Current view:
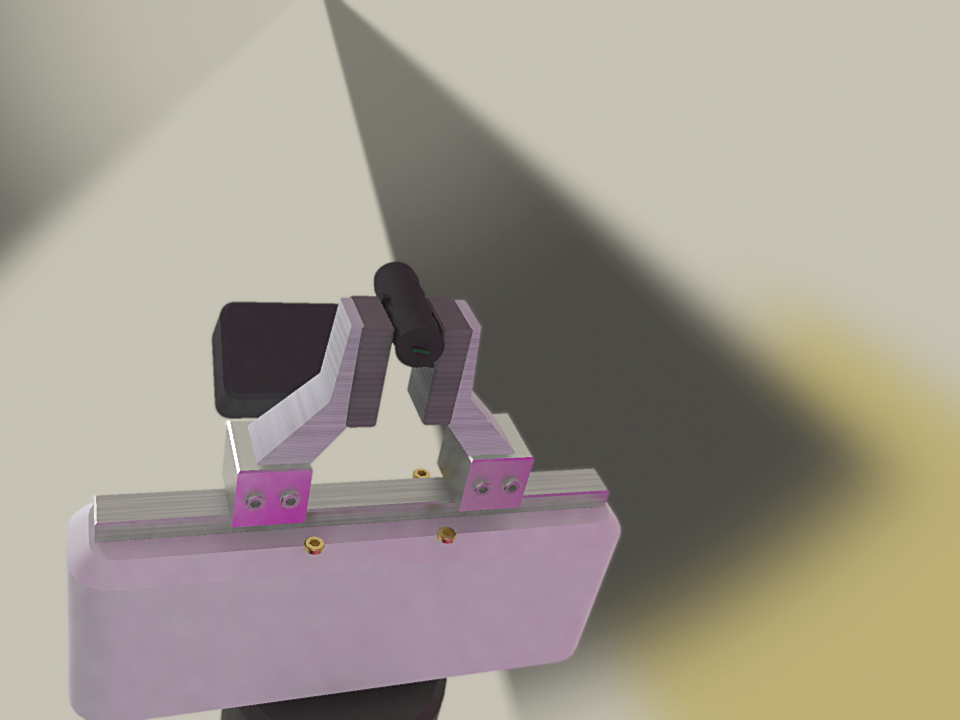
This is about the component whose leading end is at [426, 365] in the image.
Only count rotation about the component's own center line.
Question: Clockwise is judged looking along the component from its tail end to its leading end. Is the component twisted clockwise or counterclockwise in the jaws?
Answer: counterclockwise
